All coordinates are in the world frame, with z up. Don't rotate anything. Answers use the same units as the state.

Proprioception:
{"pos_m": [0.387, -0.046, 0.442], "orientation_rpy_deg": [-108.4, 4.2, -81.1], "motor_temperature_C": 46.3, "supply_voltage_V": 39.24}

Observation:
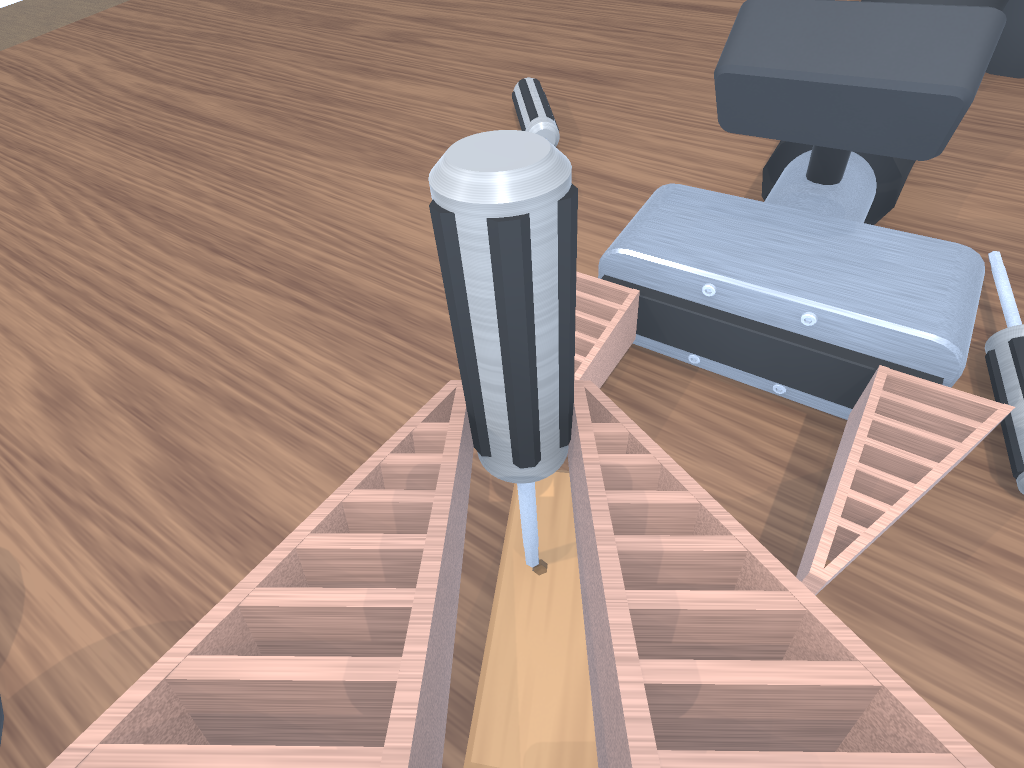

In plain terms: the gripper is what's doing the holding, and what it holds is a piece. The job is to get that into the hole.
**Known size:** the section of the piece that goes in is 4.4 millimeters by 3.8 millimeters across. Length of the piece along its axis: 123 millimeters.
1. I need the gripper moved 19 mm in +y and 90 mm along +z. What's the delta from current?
[0.000, 0.019, 0.090]
